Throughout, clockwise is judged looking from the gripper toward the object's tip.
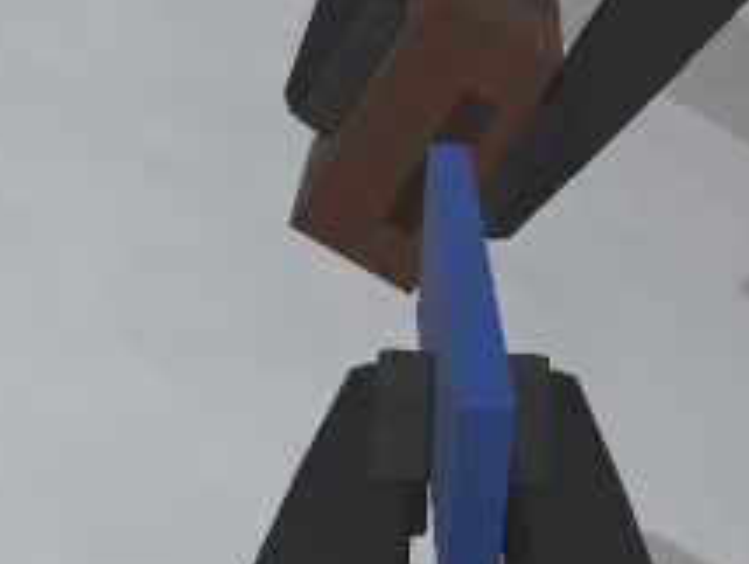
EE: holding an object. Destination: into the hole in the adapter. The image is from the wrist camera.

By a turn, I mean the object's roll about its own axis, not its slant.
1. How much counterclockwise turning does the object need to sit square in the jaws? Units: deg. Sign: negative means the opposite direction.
2
